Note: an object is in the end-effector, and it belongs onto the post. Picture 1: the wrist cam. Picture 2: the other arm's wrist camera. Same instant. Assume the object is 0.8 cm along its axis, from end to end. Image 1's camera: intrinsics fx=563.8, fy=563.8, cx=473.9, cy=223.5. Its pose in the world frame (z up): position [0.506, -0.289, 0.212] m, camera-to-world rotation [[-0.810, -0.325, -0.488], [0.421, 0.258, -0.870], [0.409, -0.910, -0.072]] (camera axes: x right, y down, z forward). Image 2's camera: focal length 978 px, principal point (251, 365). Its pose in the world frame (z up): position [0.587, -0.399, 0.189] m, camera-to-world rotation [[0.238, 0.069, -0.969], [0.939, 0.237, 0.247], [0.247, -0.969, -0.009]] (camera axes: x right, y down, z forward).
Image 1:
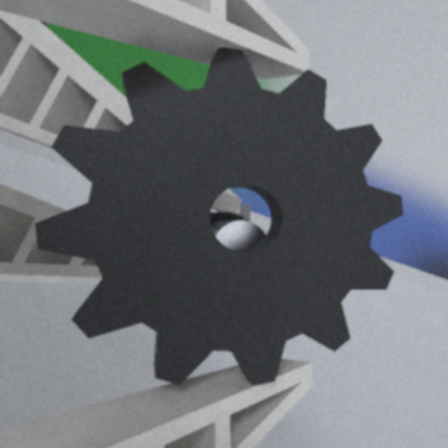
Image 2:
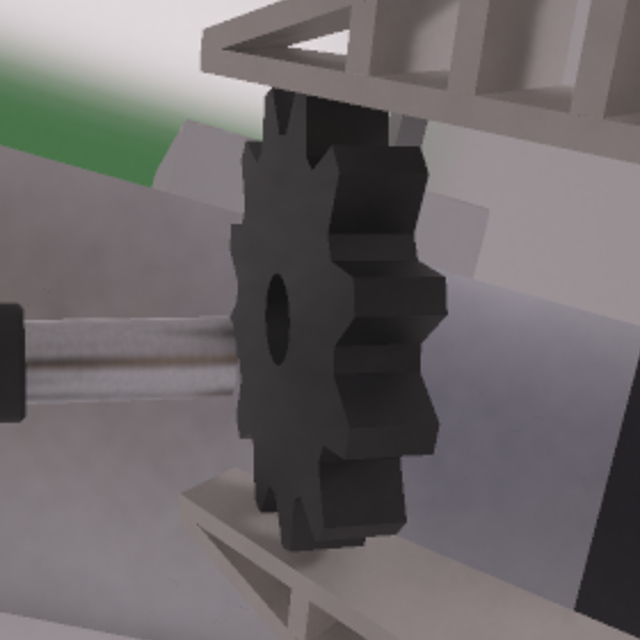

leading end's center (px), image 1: (238, 218)
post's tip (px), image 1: (241, 246)
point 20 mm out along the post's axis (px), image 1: (267, 253)
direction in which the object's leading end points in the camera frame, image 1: [-0.51, 0.00, 0.86]
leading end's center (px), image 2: (277, 319)
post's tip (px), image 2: (228, 356)
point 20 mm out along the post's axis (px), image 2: (415, 351)
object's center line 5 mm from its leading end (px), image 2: (325, 318)
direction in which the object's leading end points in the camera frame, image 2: [-0.97, 0.03, -0.23]
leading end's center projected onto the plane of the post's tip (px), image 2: (233, 320)
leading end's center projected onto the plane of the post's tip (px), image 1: (233, 218)
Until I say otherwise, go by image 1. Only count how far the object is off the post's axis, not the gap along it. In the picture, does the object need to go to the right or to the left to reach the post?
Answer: It needs to go to the right.
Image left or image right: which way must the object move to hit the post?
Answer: Image right
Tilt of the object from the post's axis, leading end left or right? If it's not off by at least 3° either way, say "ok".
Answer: ok
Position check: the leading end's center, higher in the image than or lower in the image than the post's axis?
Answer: higher
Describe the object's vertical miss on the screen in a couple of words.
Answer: Too far up
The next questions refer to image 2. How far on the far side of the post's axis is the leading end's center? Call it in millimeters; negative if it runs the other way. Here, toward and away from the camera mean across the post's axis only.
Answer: -2.6
